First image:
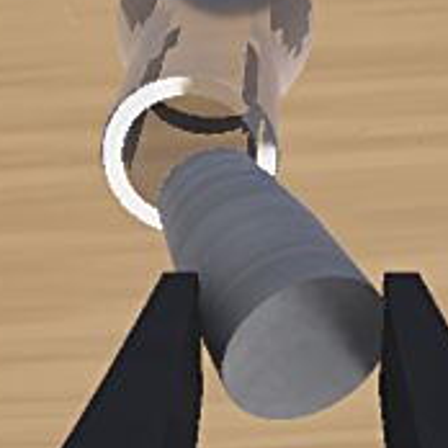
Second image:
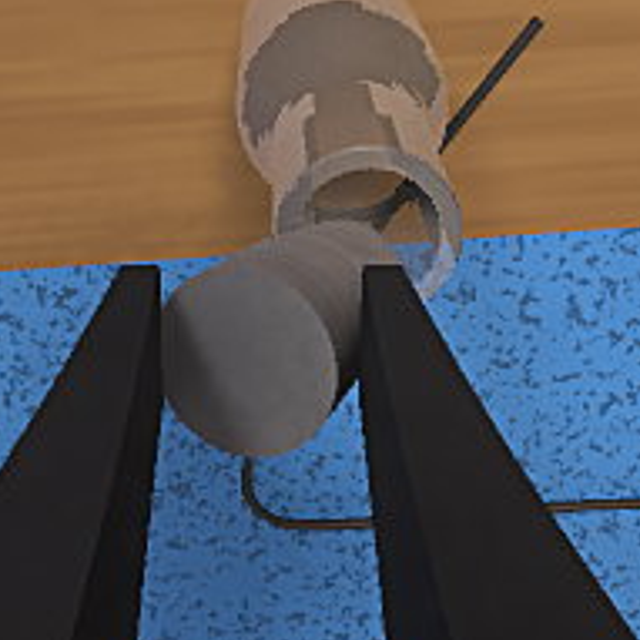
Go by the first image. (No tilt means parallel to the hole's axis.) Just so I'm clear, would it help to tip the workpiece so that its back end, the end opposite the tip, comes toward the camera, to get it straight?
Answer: Yes
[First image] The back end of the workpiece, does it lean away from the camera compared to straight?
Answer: Yes
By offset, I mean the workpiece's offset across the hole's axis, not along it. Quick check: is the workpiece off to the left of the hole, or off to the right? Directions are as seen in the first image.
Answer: It's off to the right.
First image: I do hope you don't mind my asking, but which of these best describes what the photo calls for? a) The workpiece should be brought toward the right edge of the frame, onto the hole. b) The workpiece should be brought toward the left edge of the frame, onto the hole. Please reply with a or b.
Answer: b
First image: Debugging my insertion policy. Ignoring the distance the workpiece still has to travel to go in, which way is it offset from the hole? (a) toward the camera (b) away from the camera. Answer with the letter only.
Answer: a
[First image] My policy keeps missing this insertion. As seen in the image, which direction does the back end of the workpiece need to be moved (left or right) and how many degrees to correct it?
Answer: Left, 23 degrees
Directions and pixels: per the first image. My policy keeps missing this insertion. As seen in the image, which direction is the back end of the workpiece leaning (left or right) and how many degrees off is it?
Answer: Right, 23 degrees
